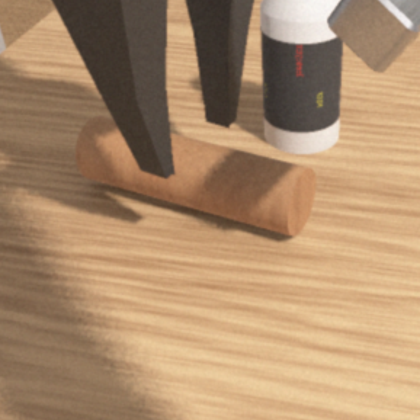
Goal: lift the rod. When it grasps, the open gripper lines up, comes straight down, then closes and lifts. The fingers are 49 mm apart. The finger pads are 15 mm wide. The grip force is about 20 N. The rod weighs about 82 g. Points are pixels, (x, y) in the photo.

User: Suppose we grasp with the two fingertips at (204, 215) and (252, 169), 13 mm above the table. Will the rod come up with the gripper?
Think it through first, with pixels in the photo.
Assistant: Way in: clear.
The fingers overlap it by 24 mm from their tips.
Width at the pads: 37 mm
Once gripped, the pads press on it head-on.
Weight: about 82 g
Center of mass: (194, 173), 22 mm horizontally from the middle of where it's gripped
The pads can hold that.
Answer: Yes.
